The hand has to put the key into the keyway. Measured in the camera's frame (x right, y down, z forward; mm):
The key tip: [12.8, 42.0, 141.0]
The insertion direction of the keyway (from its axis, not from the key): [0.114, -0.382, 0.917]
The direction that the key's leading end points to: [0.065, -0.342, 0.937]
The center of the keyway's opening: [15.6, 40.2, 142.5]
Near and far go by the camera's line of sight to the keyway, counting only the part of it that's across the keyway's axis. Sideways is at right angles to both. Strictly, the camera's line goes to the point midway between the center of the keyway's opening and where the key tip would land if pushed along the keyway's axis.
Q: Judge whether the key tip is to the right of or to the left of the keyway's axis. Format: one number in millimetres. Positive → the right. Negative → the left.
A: -2.5
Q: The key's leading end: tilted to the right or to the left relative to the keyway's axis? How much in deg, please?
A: Left, 3°
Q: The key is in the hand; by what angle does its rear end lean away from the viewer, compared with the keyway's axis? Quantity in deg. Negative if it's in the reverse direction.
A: -3
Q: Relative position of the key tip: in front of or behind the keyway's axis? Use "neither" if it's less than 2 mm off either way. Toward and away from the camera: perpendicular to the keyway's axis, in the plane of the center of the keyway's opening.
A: neither
